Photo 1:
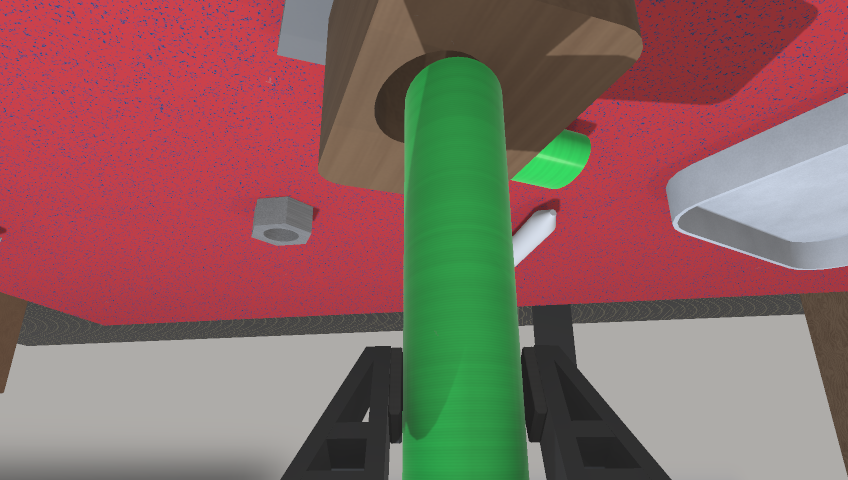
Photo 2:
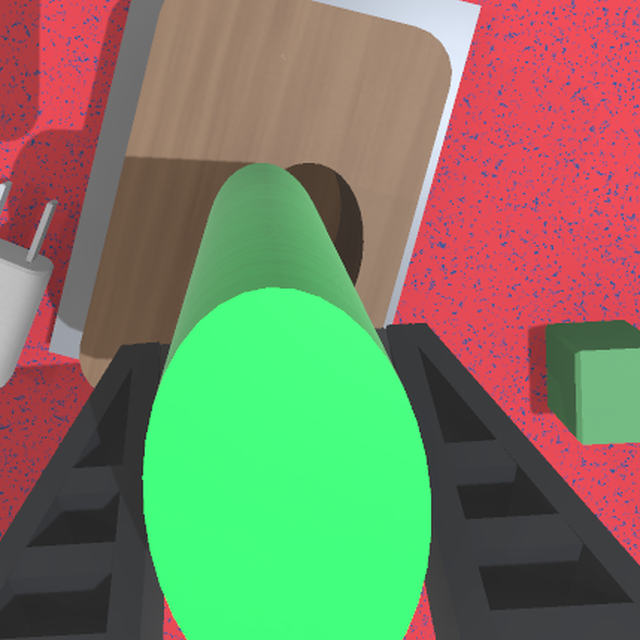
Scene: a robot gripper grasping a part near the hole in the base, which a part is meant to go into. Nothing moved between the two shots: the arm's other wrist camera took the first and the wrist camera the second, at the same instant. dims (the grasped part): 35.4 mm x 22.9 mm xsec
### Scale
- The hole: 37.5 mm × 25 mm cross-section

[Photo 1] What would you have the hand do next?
Turn the part 19° clockwise, as seen from its tail end. Move the part 5 mm to the left and 2 mm toward the viewer. Then push it straight in.
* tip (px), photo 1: (453, 107)
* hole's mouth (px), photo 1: (429, 103)
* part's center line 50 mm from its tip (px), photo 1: (459, 313)
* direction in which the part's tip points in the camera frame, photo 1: [-0.01, -0.93, 0.37]
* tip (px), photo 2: (265, 254)
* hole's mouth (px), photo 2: (295, 258)
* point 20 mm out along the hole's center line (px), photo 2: (301, 283)
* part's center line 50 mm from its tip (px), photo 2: (271, 330)
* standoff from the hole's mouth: 0 mm
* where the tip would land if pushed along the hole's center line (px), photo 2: (265, 254)
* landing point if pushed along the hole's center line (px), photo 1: (453, 106)
